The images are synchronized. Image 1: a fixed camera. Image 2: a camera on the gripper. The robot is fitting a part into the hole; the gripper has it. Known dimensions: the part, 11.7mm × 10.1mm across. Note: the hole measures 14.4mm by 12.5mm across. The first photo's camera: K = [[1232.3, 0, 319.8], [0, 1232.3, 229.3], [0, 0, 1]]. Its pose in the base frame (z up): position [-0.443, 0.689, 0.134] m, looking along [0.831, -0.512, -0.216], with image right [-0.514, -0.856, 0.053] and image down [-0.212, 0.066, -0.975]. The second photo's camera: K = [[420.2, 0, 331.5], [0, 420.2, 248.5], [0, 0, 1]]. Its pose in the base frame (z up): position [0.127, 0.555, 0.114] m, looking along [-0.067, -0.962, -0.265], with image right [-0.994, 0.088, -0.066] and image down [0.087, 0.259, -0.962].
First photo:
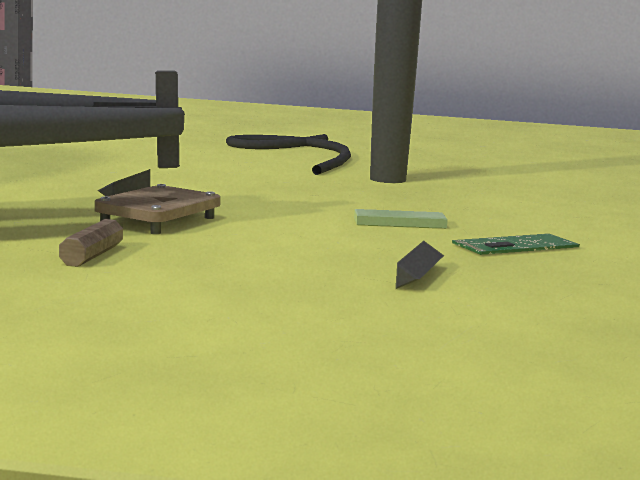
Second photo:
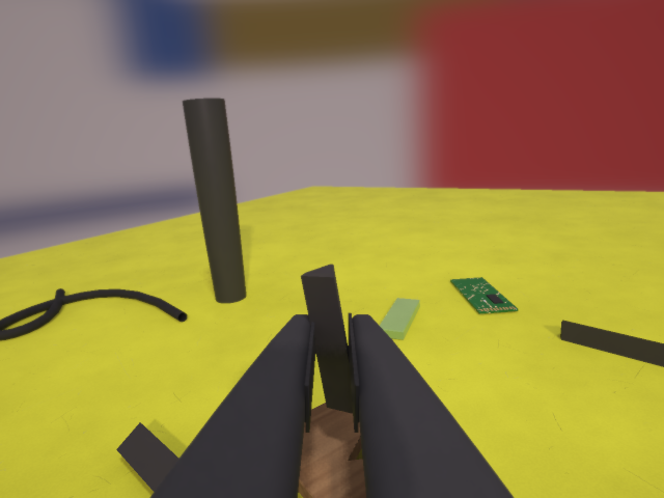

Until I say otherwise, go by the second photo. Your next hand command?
Tilt the part's back end 6 degrees right, pivoting on its tip. Twist it 36 degrees counterclockwise, as seen from its back end. Move the part 5.8 mm right and 2.5 mm toward the camera. Then slide it straight in.
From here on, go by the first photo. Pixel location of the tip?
(166, 167)
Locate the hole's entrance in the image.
(164, 198)
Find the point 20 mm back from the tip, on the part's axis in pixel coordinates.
(165, 127)
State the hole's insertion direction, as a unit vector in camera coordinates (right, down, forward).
[-0.05, 0.97, 0.22]
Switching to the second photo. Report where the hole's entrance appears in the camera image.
(367, 448)
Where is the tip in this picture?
(347, 406)
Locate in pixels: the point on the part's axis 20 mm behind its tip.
(337, 353)
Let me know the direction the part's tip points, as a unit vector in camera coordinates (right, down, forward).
[0.16, 0.95, 0.28]
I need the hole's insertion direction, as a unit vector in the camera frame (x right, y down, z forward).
[0.07, 0.96, 0.27]
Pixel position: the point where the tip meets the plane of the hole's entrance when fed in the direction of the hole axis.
(349, 443)
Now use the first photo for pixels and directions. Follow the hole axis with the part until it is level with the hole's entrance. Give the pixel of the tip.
(165, 196)
